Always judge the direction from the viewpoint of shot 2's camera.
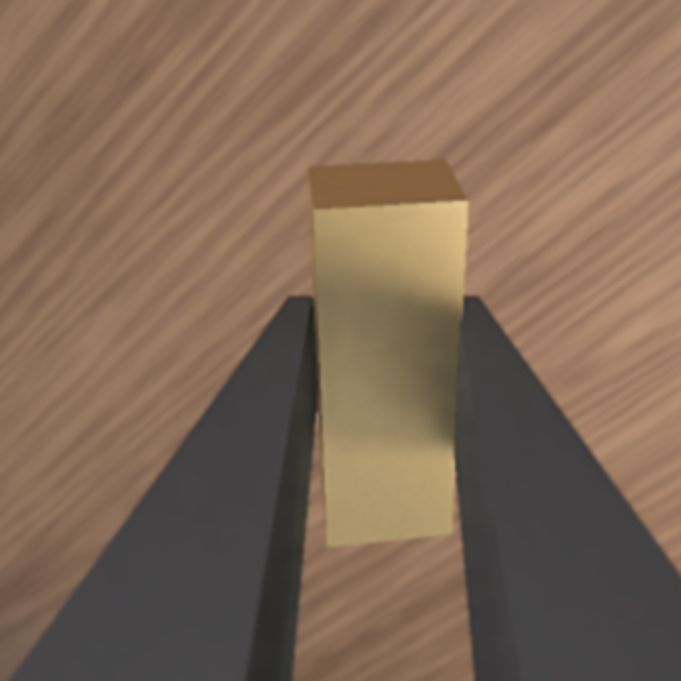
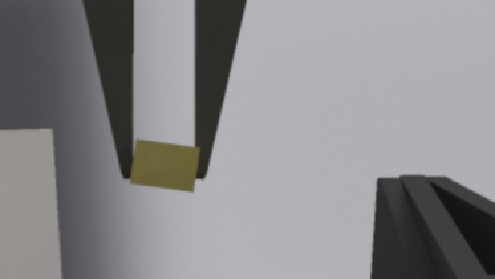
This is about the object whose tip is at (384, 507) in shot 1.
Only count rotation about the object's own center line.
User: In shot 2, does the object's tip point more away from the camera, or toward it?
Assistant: Toward
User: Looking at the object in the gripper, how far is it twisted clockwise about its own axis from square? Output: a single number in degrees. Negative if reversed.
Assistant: 8
